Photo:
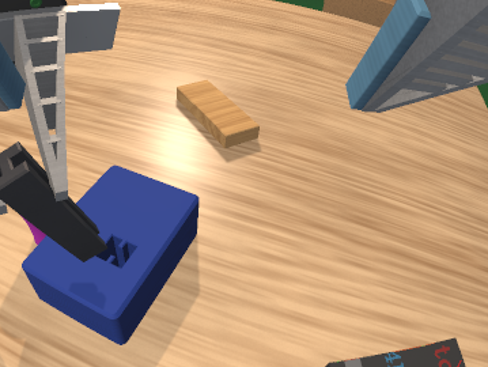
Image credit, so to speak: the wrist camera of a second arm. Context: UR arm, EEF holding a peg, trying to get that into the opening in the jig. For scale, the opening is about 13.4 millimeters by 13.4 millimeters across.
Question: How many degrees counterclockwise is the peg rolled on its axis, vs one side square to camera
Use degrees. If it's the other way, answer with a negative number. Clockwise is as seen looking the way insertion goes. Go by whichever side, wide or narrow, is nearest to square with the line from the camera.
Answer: -21

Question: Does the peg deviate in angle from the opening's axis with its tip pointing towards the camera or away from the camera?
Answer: away

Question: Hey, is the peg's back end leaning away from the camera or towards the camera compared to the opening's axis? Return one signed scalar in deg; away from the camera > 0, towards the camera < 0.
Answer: -15

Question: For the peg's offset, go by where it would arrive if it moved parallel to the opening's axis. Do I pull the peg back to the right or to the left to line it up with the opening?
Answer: right

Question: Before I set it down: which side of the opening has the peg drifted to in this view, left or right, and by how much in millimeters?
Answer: Left, 10.3 millimeters

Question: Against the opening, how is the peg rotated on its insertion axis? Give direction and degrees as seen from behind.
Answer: Clockwise 34°

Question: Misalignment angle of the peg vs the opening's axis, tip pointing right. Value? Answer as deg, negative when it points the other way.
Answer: 15
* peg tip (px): (90, 244)
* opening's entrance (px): (116, 250)
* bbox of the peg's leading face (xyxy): [75, 229, 106, 259]
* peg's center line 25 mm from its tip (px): (65, 222)
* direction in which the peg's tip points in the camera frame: [0.15, 0.39, 0.91]
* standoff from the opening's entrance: 10.6 mm
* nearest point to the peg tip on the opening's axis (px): (113, 235)
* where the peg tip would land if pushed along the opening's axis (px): (94, 259)
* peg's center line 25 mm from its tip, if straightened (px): (79, 203)
